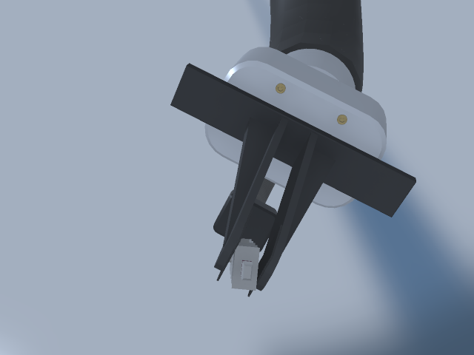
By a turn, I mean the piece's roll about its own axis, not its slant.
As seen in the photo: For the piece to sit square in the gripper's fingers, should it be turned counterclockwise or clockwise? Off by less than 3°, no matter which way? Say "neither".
Clockwise
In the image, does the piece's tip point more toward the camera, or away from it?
Toward
